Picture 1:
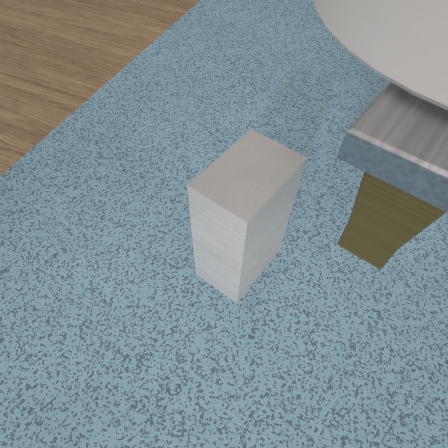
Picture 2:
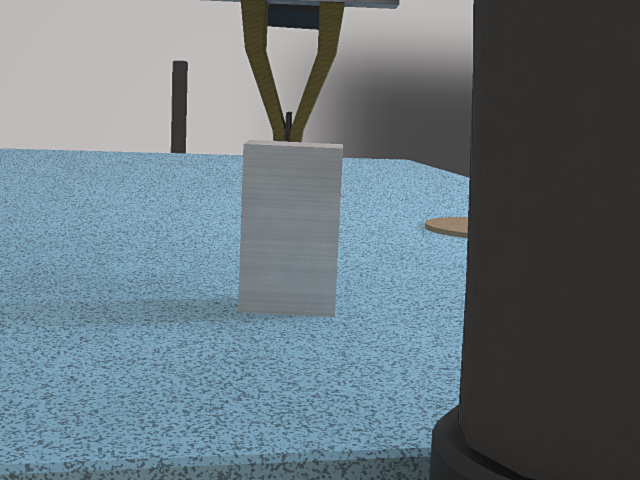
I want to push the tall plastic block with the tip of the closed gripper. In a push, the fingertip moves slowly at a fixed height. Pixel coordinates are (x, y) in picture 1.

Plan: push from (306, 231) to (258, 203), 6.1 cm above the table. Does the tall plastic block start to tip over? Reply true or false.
true
